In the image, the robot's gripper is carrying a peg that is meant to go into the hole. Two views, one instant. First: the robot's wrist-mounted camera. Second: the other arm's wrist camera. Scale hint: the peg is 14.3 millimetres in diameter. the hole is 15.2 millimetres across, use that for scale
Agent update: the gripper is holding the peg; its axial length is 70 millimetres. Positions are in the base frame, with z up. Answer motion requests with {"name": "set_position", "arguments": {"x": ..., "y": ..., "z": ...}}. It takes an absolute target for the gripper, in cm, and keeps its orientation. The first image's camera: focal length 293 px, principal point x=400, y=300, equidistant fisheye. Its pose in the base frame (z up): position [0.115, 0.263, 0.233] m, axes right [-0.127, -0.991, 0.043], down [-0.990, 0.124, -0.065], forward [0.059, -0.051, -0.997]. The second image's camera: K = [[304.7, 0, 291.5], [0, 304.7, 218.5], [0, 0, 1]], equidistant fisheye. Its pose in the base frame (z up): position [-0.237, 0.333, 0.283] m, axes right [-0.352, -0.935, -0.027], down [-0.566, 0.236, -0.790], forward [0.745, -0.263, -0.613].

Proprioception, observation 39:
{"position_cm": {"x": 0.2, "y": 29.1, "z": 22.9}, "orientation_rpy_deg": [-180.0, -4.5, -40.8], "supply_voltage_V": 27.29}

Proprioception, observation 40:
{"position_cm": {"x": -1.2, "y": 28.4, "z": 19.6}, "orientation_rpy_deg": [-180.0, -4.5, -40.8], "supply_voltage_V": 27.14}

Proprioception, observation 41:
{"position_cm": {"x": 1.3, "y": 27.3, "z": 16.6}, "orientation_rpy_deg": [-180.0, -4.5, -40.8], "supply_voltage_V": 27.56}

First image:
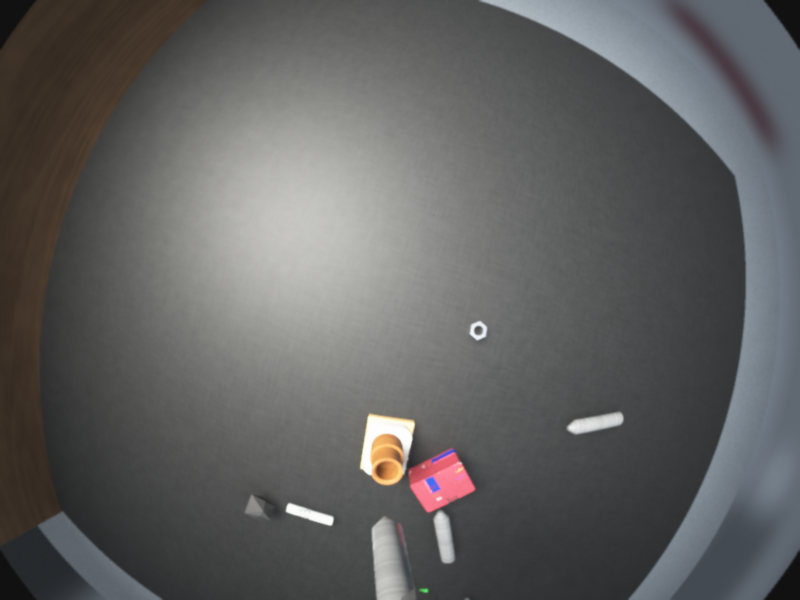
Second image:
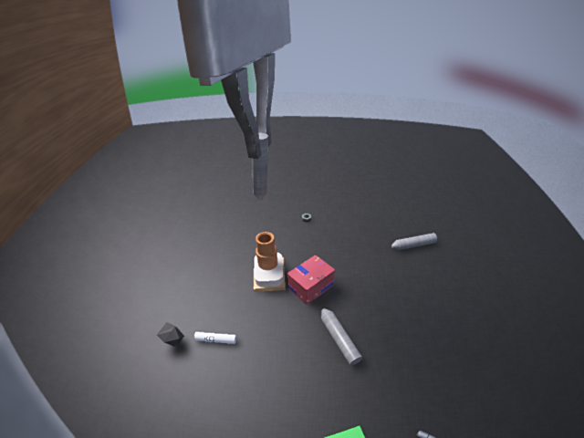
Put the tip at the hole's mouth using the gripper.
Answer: {"name": "set_position", "arguments": {"x": 1.2, "y": 27.2, "z": 11.4}}
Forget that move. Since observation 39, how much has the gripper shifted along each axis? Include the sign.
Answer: {"x": 1.1, "y": -1.8, "z": -6.3}
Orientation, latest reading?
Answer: [-180.0, -4.5, -40.8]
